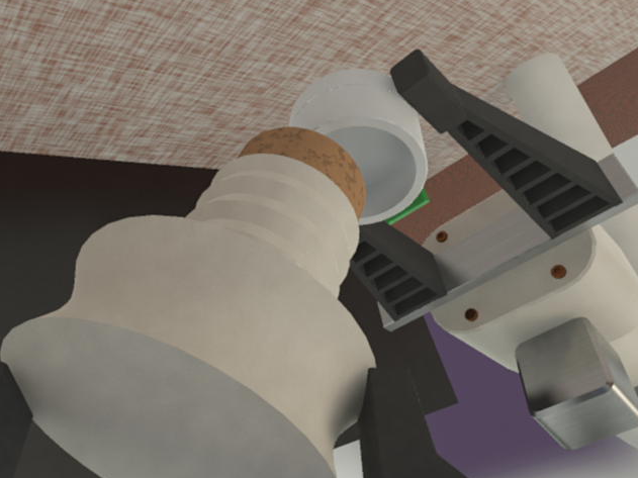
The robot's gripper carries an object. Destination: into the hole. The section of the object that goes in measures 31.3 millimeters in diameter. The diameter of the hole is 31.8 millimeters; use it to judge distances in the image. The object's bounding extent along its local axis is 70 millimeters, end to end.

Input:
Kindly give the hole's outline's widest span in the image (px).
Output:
119 px
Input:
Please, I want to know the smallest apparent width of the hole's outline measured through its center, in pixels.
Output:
92 px
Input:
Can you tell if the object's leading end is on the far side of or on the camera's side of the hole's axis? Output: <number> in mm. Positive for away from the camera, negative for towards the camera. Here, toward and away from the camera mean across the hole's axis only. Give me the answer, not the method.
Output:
-14.0
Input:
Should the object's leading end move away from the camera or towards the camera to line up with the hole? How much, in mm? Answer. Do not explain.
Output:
Away, 14.0 mm
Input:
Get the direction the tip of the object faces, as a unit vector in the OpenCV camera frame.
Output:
[0.36, -0.64, 0.68]
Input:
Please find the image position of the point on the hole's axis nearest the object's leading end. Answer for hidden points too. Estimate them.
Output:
x=359, y=224
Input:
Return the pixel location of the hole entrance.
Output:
x=355, y=175
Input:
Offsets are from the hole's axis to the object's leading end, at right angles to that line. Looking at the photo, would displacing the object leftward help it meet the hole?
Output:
No
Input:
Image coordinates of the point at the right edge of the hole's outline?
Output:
x=416, y=173
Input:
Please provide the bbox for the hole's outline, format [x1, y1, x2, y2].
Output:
[297, 126, 416, 218]
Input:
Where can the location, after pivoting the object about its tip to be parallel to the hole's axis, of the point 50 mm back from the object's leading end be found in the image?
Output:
x=295, y=363
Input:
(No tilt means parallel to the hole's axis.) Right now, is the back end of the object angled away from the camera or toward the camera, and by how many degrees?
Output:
Toward the camera, 2 degrees
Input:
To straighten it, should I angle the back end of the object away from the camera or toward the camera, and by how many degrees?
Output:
Away from the camera, 2 degrees
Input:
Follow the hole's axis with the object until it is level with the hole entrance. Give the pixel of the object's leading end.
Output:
x=303, y=134
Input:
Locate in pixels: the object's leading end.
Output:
x=301, y=181
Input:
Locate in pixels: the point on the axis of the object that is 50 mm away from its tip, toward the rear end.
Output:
x=214, y=346
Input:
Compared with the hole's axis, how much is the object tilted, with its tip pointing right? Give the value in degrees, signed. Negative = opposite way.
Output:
+17
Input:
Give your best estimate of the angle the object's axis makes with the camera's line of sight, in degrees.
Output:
41 deg
